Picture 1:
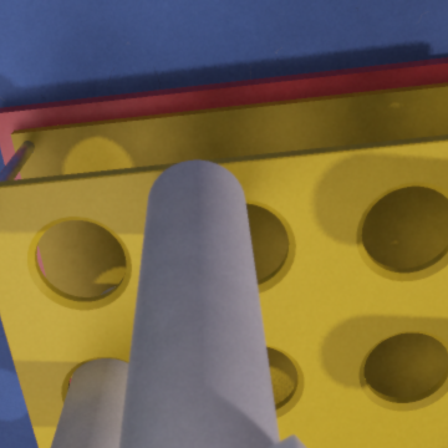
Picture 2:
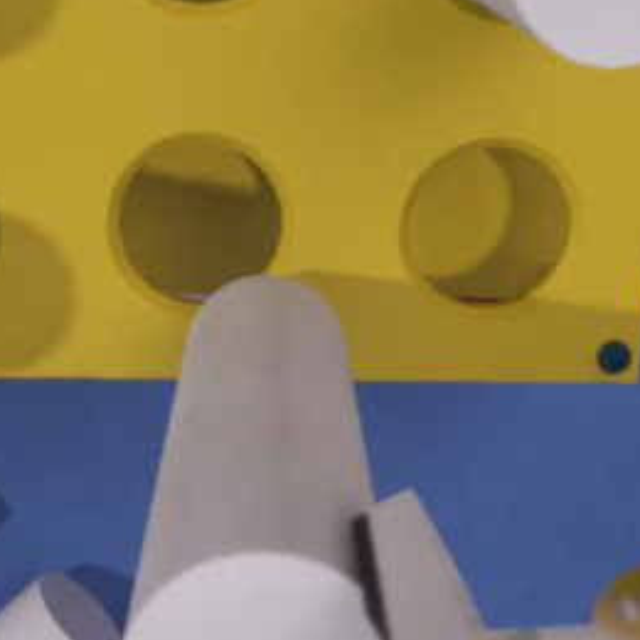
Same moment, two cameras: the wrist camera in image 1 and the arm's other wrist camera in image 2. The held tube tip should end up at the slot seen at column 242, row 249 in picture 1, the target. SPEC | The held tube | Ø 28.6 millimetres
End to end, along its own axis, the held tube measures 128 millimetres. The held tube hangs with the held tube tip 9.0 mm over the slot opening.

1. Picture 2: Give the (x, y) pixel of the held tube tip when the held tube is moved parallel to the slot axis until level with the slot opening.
[264, 337]
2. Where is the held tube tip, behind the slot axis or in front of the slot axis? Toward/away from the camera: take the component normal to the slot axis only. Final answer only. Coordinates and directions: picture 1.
in front
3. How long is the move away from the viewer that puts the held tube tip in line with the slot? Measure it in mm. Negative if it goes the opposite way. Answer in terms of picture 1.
18.6
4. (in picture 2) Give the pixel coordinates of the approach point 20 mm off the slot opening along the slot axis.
[199, 256]
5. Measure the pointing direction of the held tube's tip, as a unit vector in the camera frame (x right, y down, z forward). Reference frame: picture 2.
[-0.01, -0.38, 0.93]
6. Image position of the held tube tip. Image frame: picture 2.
[266, 352]
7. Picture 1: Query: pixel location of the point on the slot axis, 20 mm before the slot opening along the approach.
[243, 279]
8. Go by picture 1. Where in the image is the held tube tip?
[196, 204]
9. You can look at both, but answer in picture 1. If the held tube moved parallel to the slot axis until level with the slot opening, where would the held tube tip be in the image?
[197, 193]
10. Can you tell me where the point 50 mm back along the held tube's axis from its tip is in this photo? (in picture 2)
[264, 440]
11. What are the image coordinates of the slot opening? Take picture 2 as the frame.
[200, 227]
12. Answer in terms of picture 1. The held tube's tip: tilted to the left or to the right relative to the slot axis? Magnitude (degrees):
left, 2 degrees
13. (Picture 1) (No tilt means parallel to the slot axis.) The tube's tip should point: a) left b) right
b
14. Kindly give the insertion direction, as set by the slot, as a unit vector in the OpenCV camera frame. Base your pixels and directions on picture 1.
[0.03, -0.49, 0.87]
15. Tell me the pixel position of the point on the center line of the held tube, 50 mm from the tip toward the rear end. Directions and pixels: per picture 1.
[197, 296]
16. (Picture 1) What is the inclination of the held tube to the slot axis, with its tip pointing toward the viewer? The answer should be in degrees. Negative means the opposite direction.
3
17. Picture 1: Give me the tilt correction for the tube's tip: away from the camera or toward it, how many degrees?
Away from the camera, 3°
